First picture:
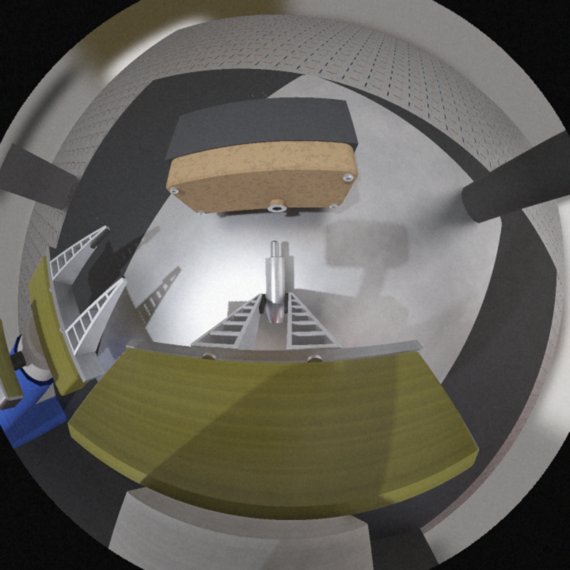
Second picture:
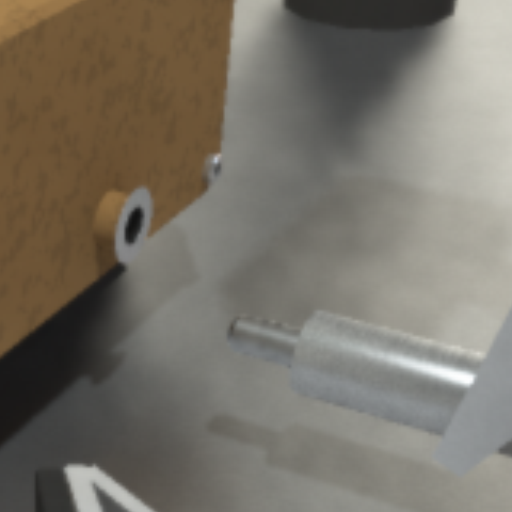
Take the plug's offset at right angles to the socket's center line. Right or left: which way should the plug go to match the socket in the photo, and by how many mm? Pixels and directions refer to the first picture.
Right, 1.7 mm
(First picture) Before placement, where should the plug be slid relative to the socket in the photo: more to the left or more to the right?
It should be slid more to the right.
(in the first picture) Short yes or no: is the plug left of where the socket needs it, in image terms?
Yes
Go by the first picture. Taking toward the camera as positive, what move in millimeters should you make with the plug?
11.1 mm
